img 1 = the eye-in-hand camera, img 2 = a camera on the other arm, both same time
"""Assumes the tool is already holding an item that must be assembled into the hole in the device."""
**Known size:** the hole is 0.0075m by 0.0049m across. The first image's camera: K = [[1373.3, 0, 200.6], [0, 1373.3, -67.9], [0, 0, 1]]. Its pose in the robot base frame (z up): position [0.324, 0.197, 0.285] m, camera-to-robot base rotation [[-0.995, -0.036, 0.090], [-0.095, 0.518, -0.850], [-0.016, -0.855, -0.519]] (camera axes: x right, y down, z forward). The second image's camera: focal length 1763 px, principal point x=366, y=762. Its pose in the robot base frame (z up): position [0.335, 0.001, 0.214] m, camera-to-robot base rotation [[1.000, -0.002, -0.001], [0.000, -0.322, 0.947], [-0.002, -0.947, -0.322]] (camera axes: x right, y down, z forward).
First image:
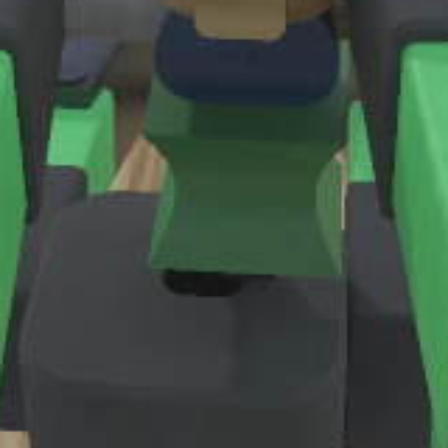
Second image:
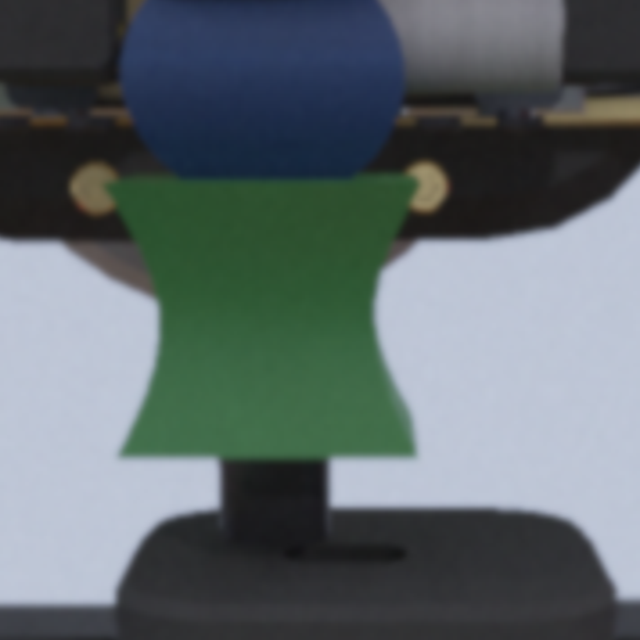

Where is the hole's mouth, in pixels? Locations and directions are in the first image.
x=203, y=277

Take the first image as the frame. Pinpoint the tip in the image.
x=249, y=265

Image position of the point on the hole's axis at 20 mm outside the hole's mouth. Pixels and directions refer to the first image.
x=200, y=102

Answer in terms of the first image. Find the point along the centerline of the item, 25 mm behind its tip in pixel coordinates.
x=249, y=40

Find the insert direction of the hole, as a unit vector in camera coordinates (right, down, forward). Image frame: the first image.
[0.02, 0.87, 0.49]

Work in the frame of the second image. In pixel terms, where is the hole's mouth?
x=345, y=553

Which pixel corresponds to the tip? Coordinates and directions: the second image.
x=275, y=537

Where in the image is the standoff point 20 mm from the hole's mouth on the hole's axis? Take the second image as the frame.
x=343, y=208

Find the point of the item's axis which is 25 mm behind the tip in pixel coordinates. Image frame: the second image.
x=267, y=91

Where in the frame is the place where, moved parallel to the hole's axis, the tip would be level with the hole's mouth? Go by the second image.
x=276, y=556

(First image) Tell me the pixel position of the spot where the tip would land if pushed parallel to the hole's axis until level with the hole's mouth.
x=249, y=274

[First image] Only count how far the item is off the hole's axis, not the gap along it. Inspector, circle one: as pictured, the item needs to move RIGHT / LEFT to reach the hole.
Left

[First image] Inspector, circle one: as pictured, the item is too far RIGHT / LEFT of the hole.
Right

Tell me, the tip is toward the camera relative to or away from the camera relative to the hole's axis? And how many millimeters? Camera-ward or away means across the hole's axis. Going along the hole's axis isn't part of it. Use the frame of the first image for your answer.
away, 0.3 mm

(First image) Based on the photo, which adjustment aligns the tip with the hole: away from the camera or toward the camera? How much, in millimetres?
toward, 0.3 mm

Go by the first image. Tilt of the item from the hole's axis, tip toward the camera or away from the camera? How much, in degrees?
0°
